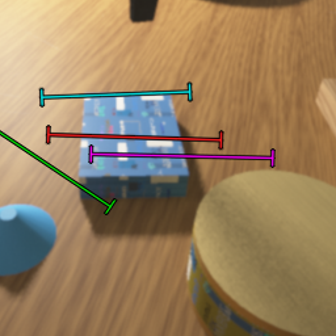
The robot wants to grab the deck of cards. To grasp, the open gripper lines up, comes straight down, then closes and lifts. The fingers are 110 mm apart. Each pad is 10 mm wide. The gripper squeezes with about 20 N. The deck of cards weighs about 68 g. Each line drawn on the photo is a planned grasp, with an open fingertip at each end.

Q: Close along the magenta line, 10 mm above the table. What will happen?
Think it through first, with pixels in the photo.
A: Open fingertips: [91, 154] and [272, 158]
Way in: a finger hits the deck of cards at [88, 150].
Answer: A finger hits the deck of cards on the way in.
